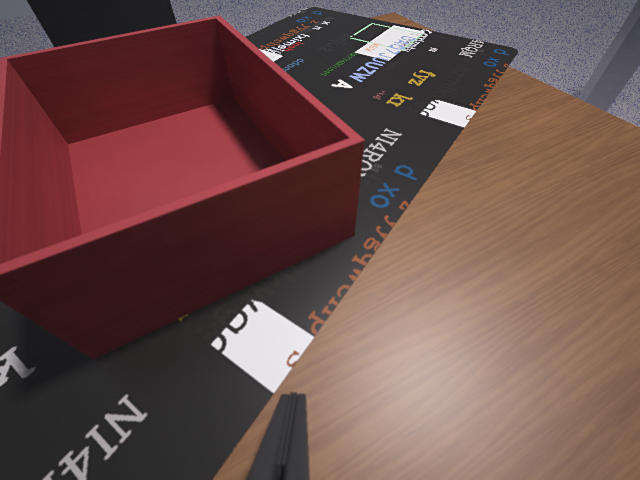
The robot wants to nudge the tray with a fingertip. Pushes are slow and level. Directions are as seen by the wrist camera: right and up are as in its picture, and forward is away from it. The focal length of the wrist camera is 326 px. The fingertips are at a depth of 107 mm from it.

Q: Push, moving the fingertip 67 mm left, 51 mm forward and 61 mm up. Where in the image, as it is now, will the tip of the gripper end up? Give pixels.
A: [163, 226]

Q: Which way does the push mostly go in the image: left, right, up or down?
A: up

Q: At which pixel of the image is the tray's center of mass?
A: [177, 157]

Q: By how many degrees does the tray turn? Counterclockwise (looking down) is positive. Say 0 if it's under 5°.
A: -10
